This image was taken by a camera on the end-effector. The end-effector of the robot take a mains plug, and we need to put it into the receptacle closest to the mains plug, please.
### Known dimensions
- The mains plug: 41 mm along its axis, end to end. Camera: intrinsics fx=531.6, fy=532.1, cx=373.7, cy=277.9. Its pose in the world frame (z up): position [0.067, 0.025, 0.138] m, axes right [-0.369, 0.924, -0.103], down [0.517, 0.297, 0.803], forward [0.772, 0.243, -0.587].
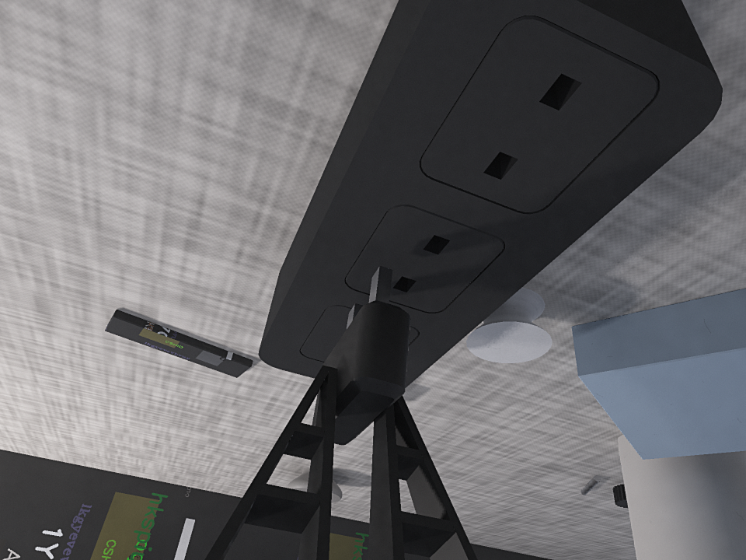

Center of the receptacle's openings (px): [419, 265]
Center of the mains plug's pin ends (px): [369, 291]
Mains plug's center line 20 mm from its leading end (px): [361, 349]
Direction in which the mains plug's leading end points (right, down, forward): [0.10, -0.80, 0.59]
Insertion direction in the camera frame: [0.10, -0.80, 0.59]
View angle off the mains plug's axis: 56°
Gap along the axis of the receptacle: 5.6 mm
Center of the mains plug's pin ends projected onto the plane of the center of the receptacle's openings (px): [371, 277]
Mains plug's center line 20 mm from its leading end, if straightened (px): [361, 349]

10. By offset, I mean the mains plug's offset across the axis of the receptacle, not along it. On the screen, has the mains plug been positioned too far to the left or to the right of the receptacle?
It has been positioned too far to the left.

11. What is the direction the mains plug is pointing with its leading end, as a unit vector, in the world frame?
[0.00, 0.00, -1.00]

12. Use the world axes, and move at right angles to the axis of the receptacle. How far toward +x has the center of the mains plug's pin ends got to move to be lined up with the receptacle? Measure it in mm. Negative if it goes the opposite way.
-12.5

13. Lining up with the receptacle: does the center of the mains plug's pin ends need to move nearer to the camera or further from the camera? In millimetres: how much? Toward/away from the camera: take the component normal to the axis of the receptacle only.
Nearer, 8.1 mm

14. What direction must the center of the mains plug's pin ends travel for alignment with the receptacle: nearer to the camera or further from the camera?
Nearer

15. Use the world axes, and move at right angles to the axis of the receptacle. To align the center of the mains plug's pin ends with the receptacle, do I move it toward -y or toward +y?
+y

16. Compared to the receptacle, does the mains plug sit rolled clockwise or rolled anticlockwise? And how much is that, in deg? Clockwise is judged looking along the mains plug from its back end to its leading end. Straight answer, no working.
Anticlockwise, 1°

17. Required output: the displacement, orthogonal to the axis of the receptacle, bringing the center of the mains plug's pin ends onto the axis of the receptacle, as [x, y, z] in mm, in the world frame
[-12.5, 10.6, 0.0]

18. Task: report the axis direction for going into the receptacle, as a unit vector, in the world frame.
[0.00, 0.00, -1.00]
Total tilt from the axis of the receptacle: 0°
